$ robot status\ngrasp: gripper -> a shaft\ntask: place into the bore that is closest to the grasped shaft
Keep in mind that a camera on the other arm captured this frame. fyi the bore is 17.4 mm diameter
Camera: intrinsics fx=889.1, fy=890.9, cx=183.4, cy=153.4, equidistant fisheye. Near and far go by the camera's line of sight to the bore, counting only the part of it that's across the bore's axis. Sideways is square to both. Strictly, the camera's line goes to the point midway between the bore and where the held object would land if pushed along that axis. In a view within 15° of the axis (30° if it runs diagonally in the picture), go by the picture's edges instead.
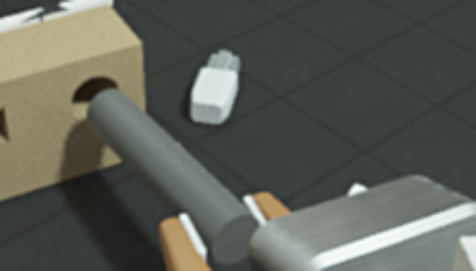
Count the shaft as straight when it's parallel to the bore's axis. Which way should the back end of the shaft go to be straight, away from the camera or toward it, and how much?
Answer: Away from the camera, 2 degrees.

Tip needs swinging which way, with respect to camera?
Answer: Toward the camera.

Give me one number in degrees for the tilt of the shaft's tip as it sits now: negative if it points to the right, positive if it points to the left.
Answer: +6°

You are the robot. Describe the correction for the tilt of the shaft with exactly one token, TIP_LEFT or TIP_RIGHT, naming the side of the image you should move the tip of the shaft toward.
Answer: TIP_RIGHT

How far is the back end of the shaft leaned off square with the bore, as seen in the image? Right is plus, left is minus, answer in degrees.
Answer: 6°
